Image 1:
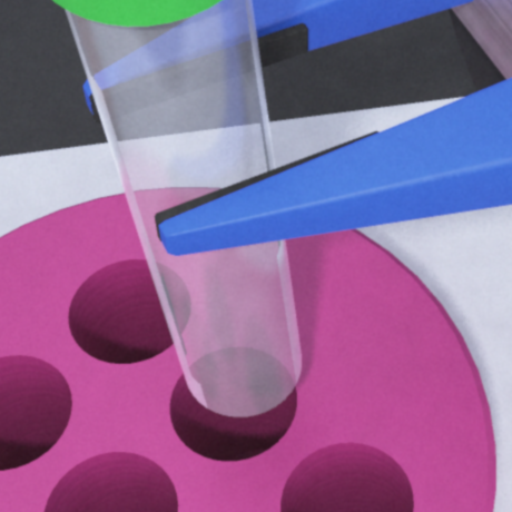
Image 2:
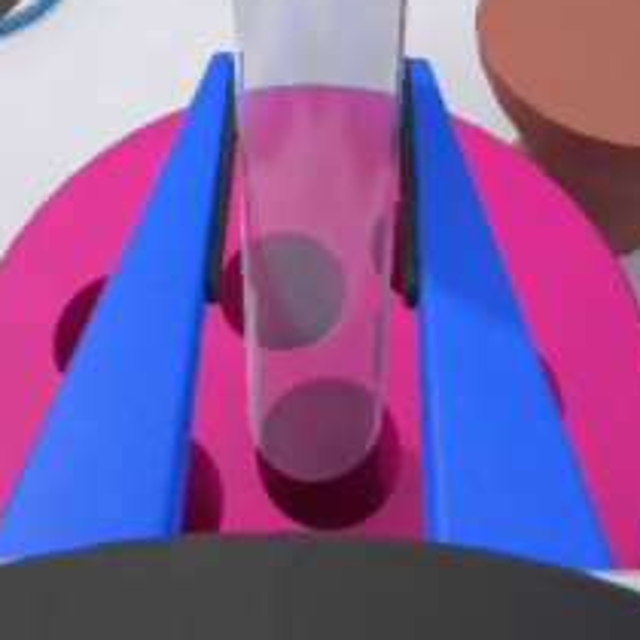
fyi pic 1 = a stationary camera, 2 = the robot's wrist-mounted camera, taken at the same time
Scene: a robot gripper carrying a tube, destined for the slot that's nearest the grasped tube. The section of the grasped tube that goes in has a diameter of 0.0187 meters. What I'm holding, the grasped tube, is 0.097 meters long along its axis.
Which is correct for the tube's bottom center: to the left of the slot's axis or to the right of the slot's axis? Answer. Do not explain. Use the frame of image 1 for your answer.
Right
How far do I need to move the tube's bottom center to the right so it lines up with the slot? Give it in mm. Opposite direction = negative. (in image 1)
-3.2
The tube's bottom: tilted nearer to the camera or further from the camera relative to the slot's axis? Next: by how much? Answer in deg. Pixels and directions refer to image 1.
Further, 1°
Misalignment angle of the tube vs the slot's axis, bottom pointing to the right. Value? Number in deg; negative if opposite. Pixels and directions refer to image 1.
-1
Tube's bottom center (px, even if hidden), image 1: (243, 366)
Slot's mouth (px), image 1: (233, 402)
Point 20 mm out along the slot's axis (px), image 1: (217, 345)
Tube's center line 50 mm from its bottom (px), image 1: (202, 185)
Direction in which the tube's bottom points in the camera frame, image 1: [-0.02, 0.51, 0.86]
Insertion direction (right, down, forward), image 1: [0.00, 0.52, 0.85]
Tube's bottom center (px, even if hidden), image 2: (315, 412)
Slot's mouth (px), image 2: (329, 449)
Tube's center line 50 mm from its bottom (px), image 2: (318, 175)
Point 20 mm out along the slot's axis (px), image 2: (334, 371)
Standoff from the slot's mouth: 14.6 mm
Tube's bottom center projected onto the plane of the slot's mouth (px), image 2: (312, 469)
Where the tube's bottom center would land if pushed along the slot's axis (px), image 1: (254, 406)
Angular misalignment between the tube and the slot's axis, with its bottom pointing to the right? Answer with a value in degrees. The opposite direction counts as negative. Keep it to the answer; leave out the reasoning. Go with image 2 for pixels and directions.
2
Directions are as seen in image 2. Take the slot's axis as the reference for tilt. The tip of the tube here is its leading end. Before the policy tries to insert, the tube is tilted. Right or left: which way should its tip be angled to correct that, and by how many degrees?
Left, 2 degrees
